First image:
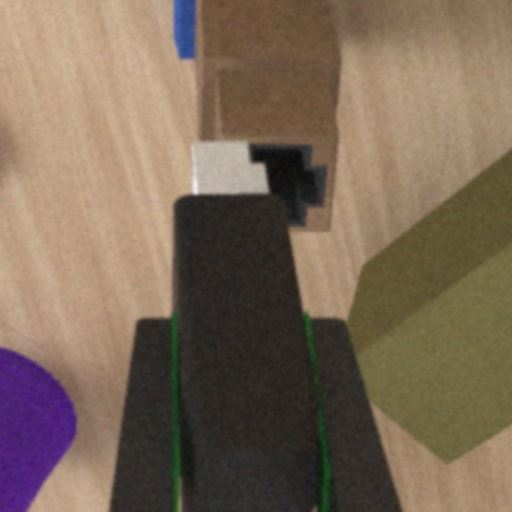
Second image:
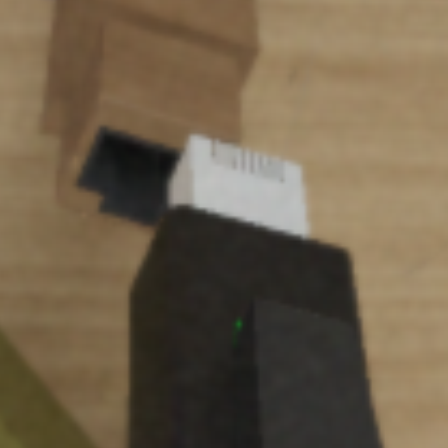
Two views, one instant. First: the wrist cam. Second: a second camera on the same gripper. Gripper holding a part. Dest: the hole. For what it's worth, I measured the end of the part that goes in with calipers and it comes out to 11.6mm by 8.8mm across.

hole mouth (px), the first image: (277, 185)
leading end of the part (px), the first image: (218, 179)
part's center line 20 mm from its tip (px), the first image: (230, 284)
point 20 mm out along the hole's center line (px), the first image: (289, 287)
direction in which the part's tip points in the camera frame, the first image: [-0.03, -0.48, 0.88]
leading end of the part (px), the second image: (234, 173)
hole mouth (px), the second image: (146, 174)
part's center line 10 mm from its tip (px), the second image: (238, 237)
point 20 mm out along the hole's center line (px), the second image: (145, 296)
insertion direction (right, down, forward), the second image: [0.00, -0.49, 0.87]
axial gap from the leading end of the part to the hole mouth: 7.5 mm
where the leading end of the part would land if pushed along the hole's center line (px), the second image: (231, 131)
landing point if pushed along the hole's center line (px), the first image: (216, 144)
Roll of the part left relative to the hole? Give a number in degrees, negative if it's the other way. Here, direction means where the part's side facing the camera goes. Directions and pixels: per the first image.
+1
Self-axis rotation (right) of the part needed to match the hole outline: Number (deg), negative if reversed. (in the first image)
+1
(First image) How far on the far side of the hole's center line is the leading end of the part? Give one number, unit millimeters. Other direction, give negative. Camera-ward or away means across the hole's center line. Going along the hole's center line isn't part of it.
-7.4
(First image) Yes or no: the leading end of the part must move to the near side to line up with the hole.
no
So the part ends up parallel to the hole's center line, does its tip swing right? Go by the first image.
yes
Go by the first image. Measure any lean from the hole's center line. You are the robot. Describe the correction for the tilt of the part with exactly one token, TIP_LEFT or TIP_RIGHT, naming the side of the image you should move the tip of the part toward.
TIP_RIGHT
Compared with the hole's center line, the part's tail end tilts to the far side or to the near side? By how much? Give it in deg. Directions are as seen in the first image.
near side, 1°
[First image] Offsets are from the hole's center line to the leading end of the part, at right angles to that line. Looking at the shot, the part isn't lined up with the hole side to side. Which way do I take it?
Right
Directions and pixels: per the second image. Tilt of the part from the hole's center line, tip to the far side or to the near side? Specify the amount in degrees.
near side, 2°
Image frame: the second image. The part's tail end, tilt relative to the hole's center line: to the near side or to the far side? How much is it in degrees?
far side, 2°
